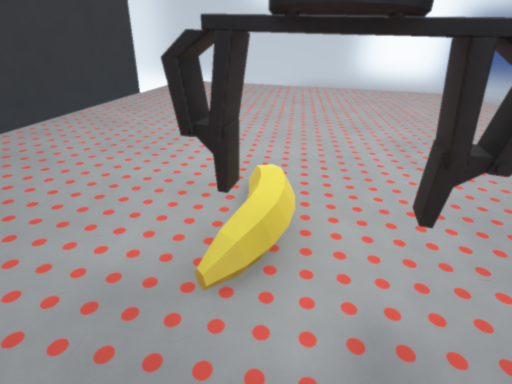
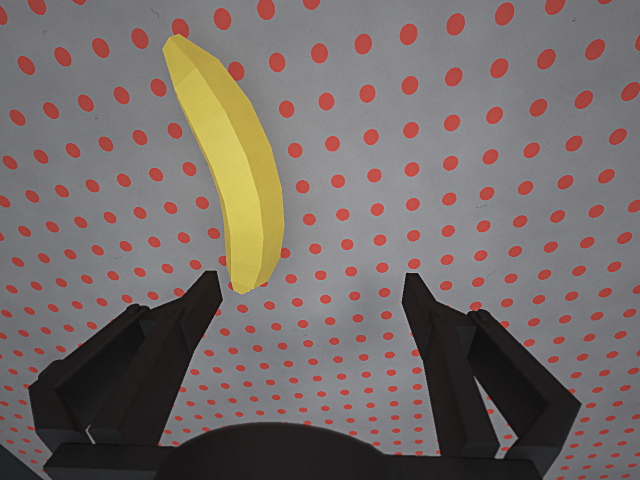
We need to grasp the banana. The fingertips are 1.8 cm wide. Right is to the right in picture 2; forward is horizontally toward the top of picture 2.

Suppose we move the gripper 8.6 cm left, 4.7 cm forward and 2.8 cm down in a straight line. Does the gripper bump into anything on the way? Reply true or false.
true
